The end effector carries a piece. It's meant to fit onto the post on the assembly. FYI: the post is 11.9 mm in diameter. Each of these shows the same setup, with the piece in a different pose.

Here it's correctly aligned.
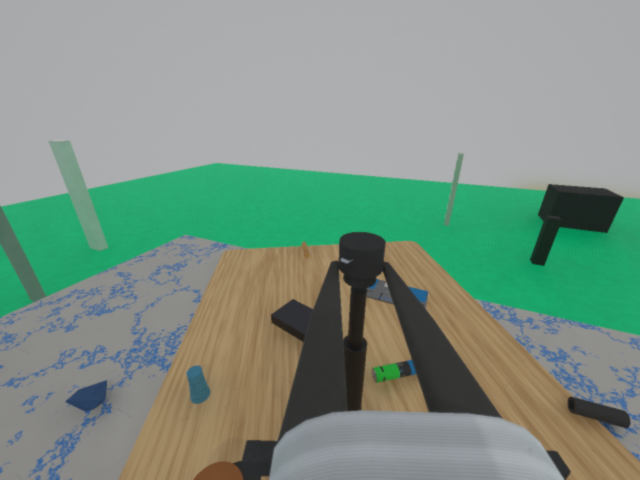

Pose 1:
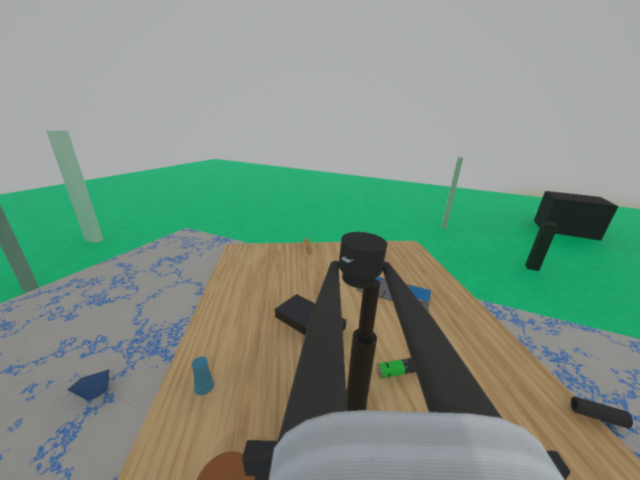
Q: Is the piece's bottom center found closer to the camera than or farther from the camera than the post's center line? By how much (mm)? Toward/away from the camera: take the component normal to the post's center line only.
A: Closer, 4 mm
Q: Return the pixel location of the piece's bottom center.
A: (358, 279)
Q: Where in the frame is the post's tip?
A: (372, 282)
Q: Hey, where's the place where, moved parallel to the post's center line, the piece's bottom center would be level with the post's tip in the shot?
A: (357, 283)

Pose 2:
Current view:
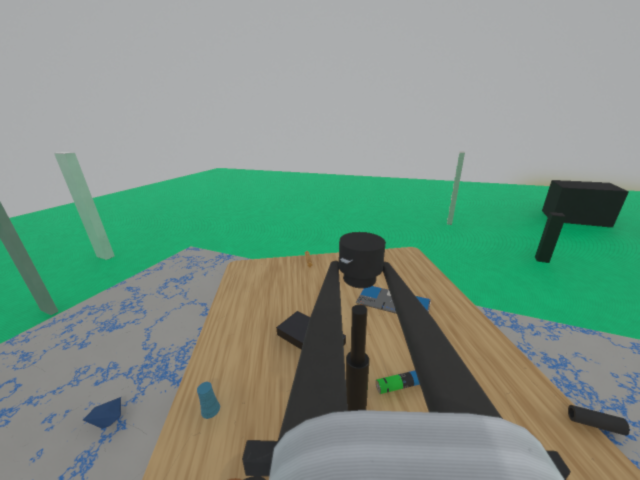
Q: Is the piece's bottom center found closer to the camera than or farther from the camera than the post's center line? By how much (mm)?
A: Closer, 1 mm
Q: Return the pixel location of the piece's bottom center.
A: (359, 279)
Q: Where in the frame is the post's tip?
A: (359, 309)
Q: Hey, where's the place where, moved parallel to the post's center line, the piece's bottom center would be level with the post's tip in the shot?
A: (358, 310)

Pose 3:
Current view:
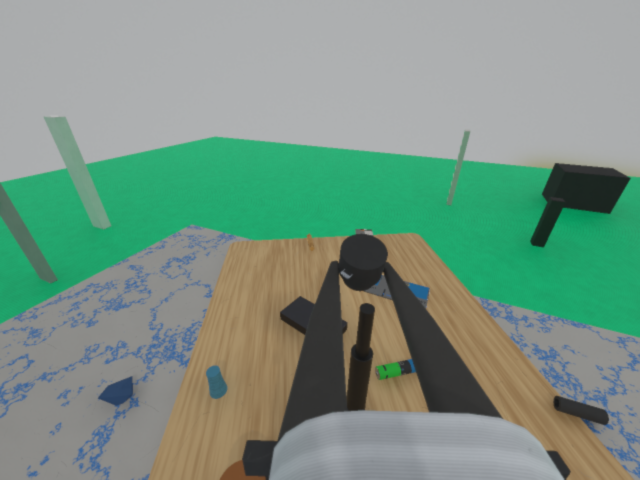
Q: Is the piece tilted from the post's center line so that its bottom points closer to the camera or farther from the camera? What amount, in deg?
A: Farther, 17°
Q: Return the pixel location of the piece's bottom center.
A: (358, 277)
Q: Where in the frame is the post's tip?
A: (367, 308)
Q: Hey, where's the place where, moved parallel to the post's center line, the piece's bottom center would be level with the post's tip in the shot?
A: (355, 307)

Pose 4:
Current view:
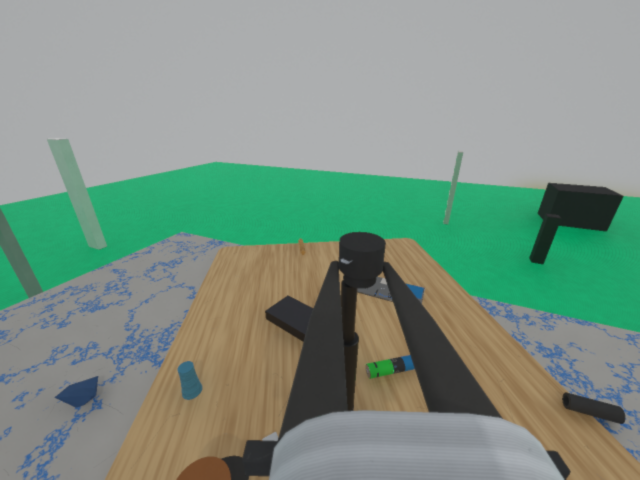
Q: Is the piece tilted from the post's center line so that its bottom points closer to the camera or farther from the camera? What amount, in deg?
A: Farther, 1°
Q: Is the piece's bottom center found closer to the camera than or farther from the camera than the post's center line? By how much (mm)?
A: Farther, 2 mm
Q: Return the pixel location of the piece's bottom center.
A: (359, 279)
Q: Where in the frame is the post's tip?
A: (349, 282)
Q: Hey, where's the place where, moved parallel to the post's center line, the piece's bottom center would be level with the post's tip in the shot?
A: (359, 282)

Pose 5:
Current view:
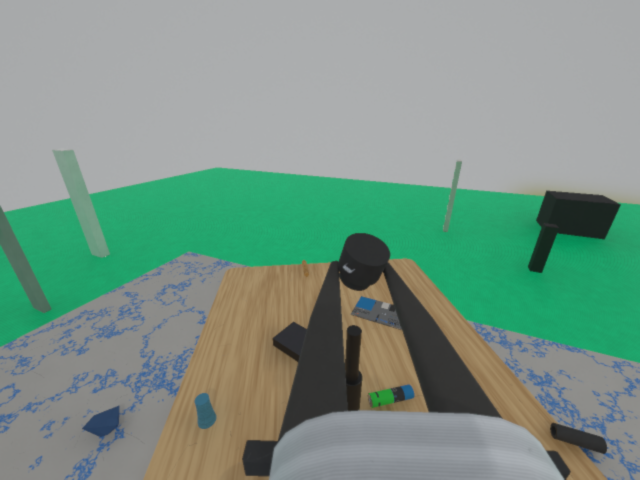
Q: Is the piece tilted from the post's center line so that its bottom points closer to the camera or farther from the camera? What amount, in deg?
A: Farther, 16°
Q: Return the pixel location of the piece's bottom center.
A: (355, 278)
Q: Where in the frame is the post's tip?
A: (354, 330)
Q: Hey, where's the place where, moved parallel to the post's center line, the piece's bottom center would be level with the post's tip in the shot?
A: (351, 330)

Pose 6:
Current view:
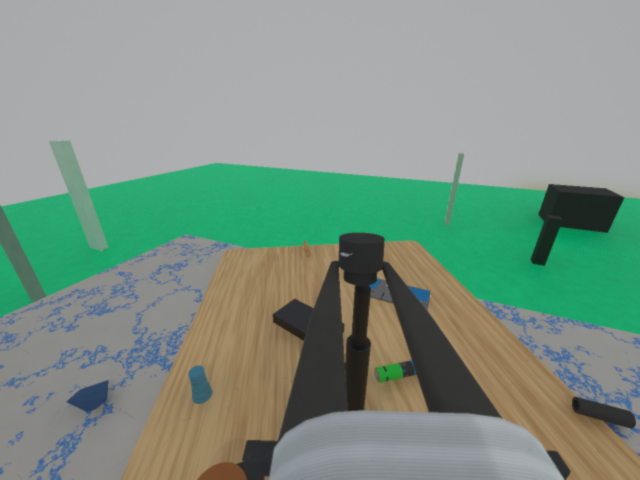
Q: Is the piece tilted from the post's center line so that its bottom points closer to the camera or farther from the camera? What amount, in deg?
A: Closer, 10°
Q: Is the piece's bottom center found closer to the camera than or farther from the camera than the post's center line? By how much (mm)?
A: Closer, 1 mm
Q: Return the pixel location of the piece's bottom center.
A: (359, 279)
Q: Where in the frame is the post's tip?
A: (362, 288)
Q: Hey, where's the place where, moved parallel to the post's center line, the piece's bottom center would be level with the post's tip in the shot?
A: (359, 288)

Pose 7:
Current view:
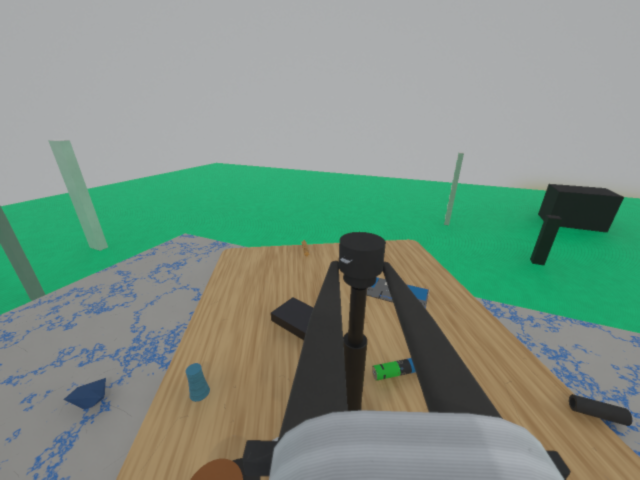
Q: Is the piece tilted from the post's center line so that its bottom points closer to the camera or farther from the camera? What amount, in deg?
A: 0°
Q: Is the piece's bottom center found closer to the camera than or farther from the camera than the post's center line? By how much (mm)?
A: 0 mm
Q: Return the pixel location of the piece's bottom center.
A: (359, 279)
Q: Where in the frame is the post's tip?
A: (359, 285)
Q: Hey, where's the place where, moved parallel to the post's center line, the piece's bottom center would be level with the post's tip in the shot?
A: (359, 285)
